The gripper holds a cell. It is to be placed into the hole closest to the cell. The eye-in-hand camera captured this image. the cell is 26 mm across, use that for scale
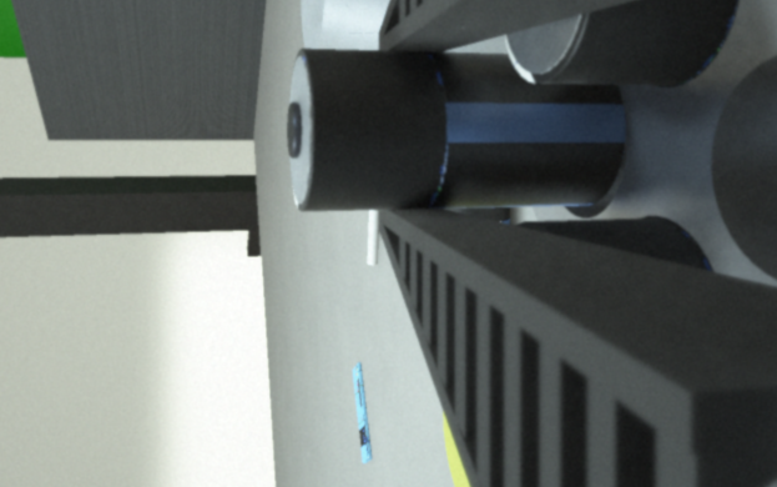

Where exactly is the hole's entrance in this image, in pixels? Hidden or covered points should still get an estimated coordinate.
(581, 142)
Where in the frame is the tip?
(583, 130)
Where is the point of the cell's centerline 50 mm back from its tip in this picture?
(298, 130)
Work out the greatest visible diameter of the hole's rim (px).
152 px
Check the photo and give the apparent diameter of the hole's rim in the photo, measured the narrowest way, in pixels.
81 px
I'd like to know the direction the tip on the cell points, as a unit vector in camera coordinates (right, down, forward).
[0.98, 0.00, 0.20]
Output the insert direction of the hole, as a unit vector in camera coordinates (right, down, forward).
[0.98, 0.00, 0.20]
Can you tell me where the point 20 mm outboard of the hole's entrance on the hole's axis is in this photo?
(474, 142)
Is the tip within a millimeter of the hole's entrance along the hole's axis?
Yes
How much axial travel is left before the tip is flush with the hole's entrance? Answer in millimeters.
0.1 mm
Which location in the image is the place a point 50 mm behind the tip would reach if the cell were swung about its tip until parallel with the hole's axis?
(298, 130)
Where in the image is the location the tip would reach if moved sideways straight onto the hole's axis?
(580, 142)
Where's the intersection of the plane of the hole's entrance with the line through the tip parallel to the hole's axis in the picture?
(584, 130)
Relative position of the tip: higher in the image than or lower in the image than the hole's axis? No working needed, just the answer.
Higher
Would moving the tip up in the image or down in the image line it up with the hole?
Down
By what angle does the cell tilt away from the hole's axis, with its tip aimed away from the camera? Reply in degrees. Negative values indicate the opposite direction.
0
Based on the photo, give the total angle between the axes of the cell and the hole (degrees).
0°
